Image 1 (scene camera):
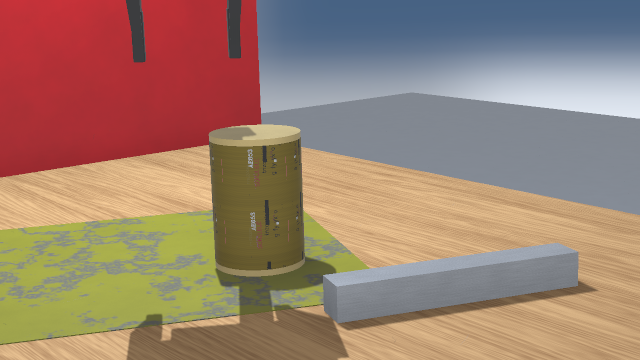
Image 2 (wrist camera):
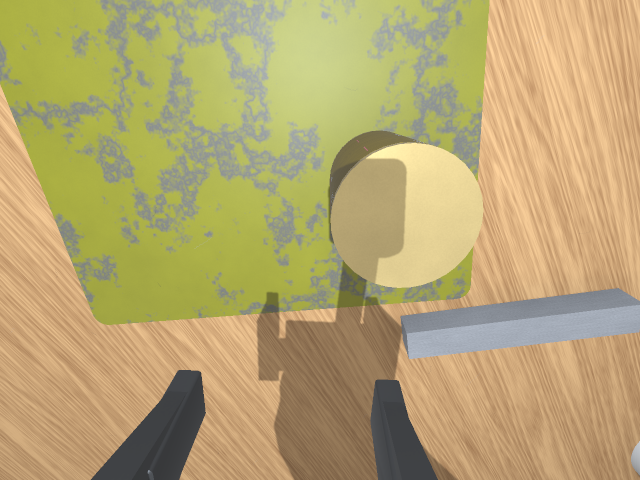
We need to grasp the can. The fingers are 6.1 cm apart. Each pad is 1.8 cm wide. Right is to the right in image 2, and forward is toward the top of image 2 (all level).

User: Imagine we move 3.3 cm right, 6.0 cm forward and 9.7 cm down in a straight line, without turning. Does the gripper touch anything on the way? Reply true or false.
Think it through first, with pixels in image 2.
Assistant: Path of the gripper's tip: (288, 396) to (362, 180)
Height above the table: 17.5 cm to 7.8 cm
After 8.0 cm, a finger hits the can at (406, 253).
Answer: true
